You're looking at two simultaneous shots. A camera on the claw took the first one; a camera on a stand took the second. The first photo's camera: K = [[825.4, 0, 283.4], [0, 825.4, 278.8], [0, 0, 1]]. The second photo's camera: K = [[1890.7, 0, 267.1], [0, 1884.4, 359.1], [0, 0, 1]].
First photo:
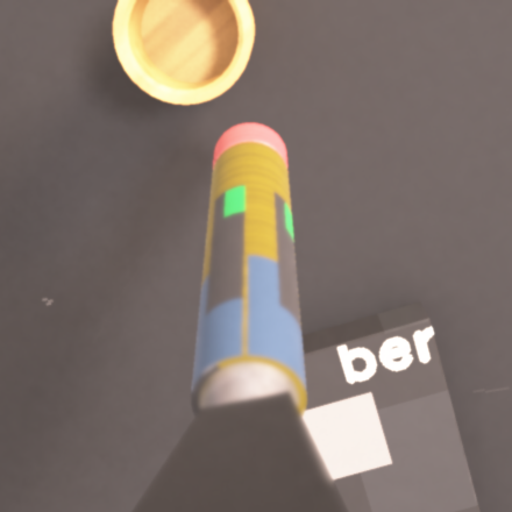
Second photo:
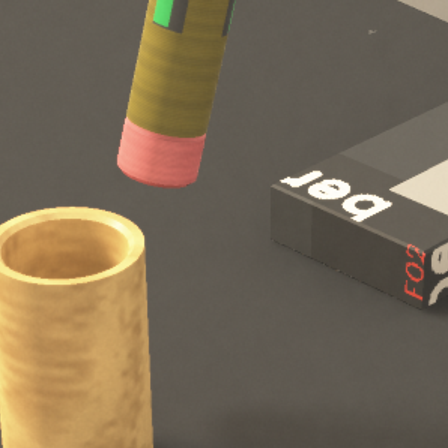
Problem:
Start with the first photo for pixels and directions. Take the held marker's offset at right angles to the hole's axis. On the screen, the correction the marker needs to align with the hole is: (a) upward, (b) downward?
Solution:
(a) upward
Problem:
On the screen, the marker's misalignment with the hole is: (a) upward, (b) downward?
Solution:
(b) downward
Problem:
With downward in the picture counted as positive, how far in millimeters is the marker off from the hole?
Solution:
+25 mm
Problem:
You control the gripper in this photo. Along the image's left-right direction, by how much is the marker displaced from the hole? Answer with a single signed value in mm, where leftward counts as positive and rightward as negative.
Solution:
-13 mm
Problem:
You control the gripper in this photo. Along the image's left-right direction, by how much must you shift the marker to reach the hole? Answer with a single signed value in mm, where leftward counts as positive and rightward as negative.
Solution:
+13 mm
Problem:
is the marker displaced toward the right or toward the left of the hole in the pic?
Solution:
toward the right
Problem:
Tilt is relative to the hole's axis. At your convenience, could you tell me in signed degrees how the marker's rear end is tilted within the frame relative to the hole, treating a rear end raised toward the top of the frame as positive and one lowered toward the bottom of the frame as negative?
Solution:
-15°
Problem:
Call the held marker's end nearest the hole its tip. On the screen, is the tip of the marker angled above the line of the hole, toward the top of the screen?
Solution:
Yes
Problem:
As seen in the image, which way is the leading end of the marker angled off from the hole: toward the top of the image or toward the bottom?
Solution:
top
